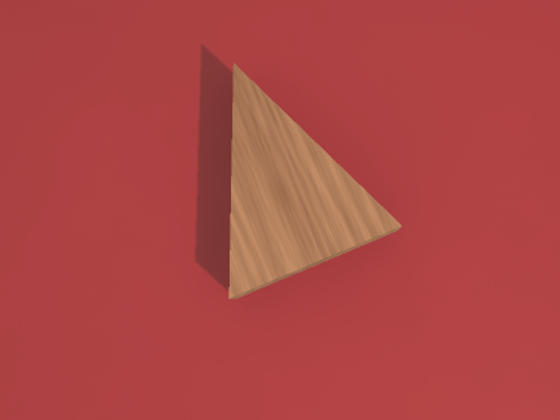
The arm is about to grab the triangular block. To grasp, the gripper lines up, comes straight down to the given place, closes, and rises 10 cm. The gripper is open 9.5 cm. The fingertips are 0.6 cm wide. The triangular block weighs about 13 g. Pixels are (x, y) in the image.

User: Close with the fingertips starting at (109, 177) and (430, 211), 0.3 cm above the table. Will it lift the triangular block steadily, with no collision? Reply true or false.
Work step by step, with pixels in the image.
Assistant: Way in: clear.
The fingers overlap it by 1.0 cm from their tips.
Width at the pads: 3.5 cm
Once gripped, the pads press on it about 20° from head-on.
Weight: about 13 g
Center of mass: (289, 197), 0.5 cm horizontally from the middle of where it's gripped
The pads can hold that.
Answer: true
